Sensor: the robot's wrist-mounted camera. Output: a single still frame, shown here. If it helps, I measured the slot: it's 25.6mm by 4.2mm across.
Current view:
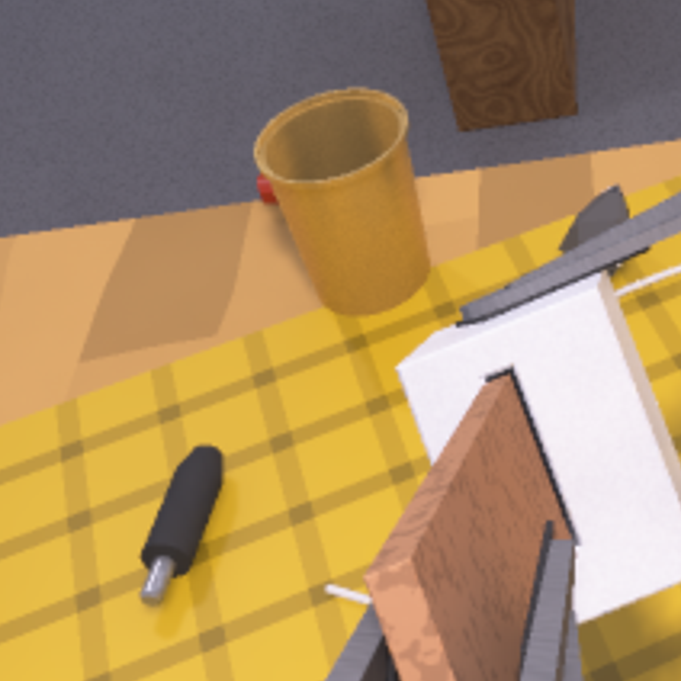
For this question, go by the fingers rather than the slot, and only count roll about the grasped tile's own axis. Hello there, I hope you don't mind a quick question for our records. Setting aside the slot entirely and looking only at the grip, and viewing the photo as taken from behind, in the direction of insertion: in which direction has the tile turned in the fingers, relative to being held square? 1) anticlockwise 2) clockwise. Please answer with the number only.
1

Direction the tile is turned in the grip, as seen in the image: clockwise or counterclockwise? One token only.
counterclockwise
